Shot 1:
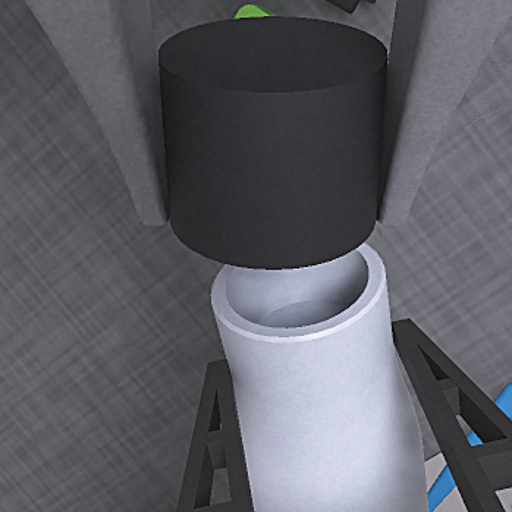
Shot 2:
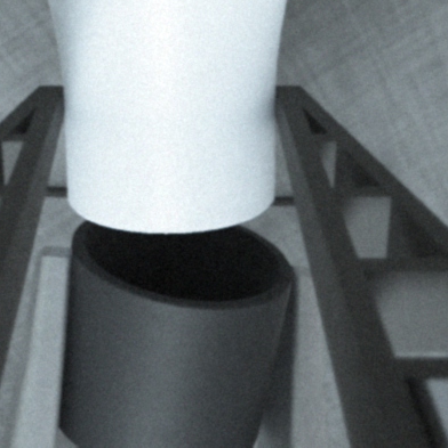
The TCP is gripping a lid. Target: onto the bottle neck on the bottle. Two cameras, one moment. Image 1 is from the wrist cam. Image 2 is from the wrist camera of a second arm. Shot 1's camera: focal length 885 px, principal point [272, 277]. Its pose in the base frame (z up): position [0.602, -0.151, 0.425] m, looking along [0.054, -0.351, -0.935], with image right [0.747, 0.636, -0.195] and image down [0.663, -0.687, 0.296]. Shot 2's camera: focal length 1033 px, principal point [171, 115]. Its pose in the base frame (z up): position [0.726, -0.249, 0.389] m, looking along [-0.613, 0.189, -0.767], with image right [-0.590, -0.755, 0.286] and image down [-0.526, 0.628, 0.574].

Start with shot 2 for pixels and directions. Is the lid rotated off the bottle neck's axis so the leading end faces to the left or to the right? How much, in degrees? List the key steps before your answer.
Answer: Leading end at [183, 252]
30 mm back along its center line: [155, 400]
If it were straight, that would be at [185, 408]
The difference has a component of 29.3 px to the left
At about 5.54 px/mm, that's 29.3 / 5.54 = 5.3 mm
Its rear end leans asin(5.3 / 30) = 10° that way, so its leading end points to the right
Answer: Right, 10°
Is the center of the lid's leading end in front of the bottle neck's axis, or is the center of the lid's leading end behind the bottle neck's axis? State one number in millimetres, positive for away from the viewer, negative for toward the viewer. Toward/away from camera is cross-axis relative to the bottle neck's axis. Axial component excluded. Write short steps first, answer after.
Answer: Shot 2: leading end at [183, 252], bottle neck at [171, 198]
Shot 1: leading end at [272, 215], bottle neck at [296, 279]
Let g be the gap along the axis, d the offset away from shot 2's camera, and s the offset to the right in shot 2
s ≈ 1.8 mm
In shot 2 it looks 9.3 mm out along the axis: 0.95 g - 0.32 d = 9.3
In shot 1 it looks 12.6 mm out along the axis: 0.79 g + 0.62 d - 0.04 s = 12.6
Solving: g = 11.7 mm, d = 5.6 mm
Answer: +5.6
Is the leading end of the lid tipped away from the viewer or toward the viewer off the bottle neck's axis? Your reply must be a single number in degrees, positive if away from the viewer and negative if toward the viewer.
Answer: -4
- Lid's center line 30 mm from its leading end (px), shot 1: [272, 60]
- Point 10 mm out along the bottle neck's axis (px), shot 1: [288, 237]
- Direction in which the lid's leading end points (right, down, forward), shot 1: [0.00, 0.84, 0.55]
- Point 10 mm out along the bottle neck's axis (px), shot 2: [172, 254]
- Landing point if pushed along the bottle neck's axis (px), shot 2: [182, 187]
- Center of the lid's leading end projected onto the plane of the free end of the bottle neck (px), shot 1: [282, 264]
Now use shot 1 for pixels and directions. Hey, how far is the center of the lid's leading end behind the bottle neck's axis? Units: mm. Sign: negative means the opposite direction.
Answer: +5.4
